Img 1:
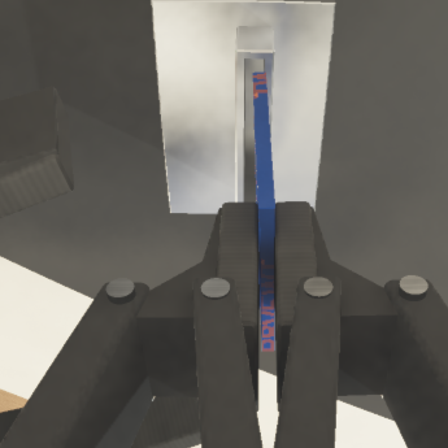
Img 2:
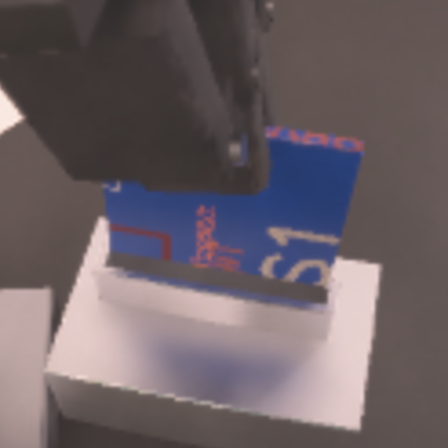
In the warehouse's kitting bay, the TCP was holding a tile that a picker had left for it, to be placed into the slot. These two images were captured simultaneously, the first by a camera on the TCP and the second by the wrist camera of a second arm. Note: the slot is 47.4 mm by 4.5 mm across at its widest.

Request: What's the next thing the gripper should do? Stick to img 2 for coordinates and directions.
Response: Swing the tile's rear end 3° to the left, pivoting on its leading end. Roll it 2° clockwise, as seen from its rear end. Shift the tile 0.8 mm to the left and 1.8 mm toward the viewer. Then push it straight in.
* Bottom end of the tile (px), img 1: (260, 151)
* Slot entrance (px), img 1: (253, 144)
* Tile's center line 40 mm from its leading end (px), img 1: (267, 286)
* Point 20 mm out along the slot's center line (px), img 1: (251, 200)
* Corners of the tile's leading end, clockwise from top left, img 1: (252, 71), (266, 71), (267, 217), (256, 217)
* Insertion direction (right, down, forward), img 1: [0.01, -0.70, 0.71]
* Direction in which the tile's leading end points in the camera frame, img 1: [-0.03, -0.73, 0.68]
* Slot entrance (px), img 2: (215, 277)
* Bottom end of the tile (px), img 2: (219, 263)
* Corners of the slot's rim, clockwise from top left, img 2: (109, 249), (329, 287), (326, 305), (103, 266)
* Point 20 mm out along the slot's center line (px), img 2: (214, 220)
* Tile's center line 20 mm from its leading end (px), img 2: (223, 202)
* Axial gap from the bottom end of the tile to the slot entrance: 2.4 mm
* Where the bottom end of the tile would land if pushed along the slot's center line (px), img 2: (219, 269)
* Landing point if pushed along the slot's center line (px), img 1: (260, 145)
